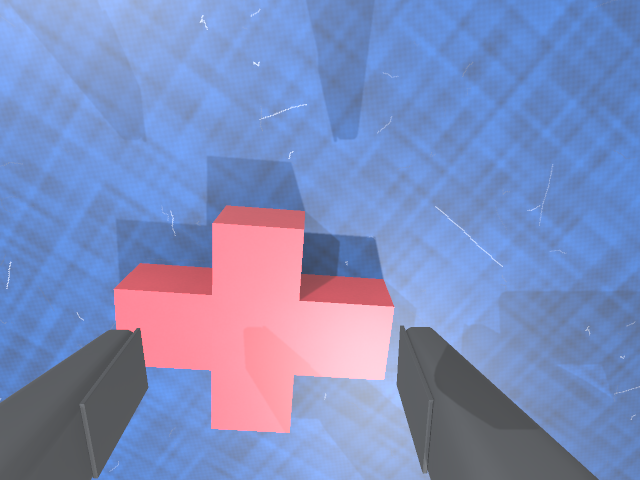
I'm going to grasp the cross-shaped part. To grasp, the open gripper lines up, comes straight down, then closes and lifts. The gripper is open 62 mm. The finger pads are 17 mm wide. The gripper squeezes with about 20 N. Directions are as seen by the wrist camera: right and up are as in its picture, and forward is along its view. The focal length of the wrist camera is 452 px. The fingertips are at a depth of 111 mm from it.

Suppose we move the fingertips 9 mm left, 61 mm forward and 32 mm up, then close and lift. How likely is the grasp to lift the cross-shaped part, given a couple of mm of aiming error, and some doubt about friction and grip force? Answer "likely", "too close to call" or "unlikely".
likely
